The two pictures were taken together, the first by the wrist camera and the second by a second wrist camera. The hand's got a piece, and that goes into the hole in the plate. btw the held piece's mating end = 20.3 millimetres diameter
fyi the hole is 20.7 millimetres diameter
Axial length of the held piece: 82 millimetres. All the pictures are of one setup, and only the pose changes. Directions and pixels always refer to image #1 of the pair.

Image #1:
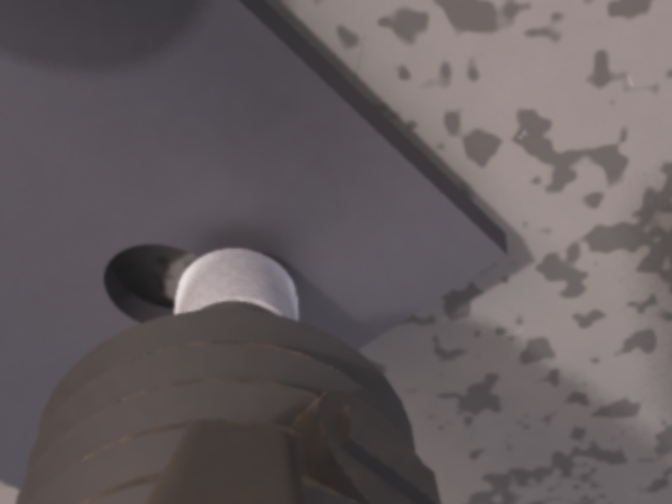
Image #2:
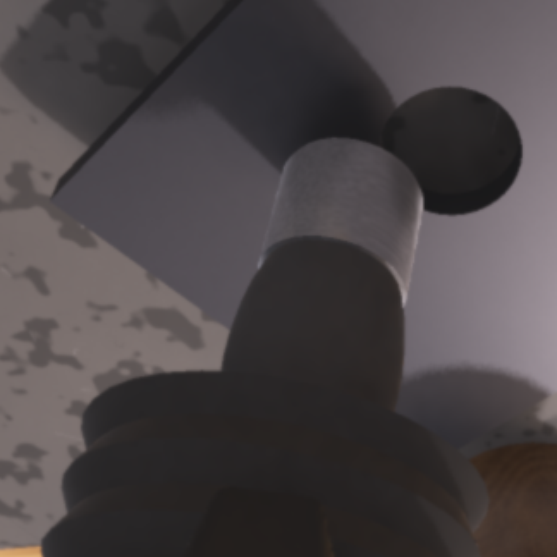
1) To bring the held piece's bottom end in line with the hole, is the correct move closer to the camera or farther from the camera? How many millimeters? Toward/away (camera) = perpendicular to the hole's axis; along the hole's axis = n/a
6.5 mm farther
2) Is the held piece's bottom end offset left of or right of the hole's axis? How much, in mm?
12.4 mm right
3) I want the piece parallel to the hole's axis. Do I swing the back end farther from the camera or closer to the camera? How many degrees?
16° farther
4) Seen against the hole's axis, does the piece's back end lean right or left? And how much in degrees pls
3° right

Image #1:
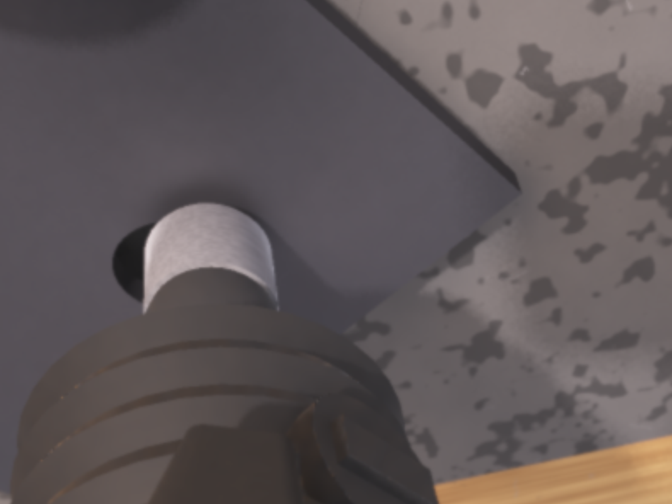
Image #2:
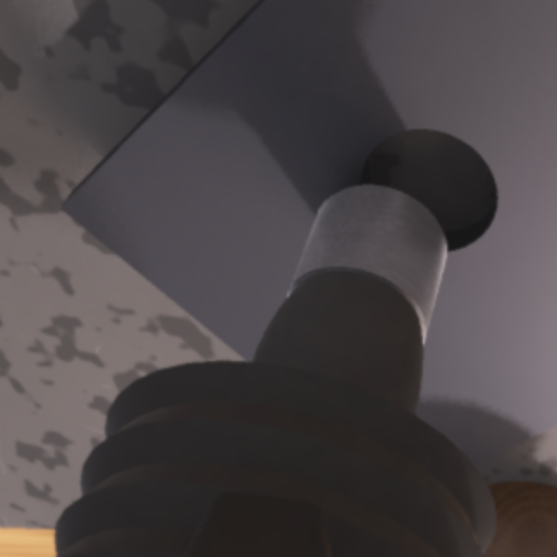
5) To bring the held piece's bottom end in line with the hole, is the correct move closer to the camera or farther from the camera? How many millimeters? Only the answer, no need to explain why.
6.7 mm farther
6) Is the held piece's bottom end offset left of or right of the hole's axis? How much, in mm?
5.5 mm right
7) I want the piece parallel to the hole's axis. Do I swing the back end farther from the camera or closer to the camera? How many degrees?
8° farther
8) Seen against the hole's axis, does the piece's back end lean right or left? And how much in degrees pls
0°

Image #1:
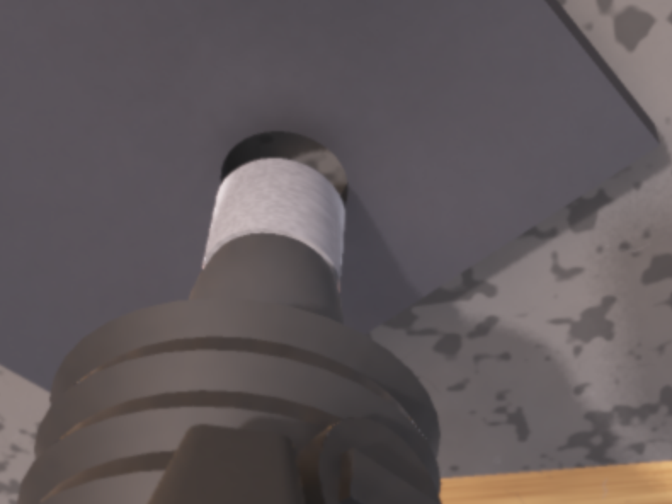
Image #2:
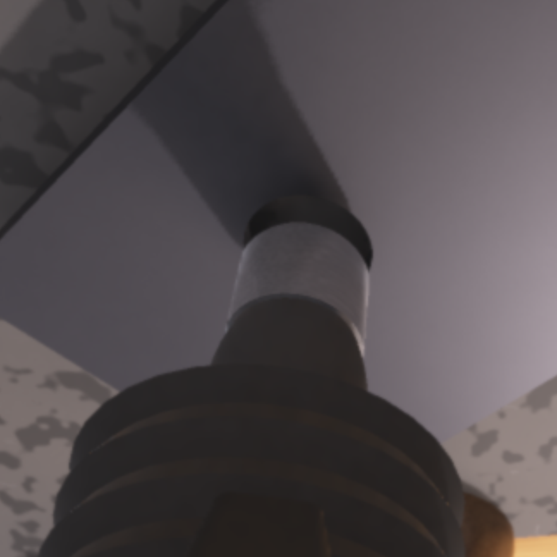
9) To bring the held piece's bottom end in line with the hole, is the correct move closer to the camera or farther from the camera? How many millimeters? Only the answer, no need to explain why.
0.0 mm
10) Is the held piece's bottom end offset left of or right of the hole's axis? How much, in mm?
0.0 mm
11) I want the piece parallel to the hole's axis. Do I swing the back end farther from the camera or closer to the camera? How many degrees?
0°
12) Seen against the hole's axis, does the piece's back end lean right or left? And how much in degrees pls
0°
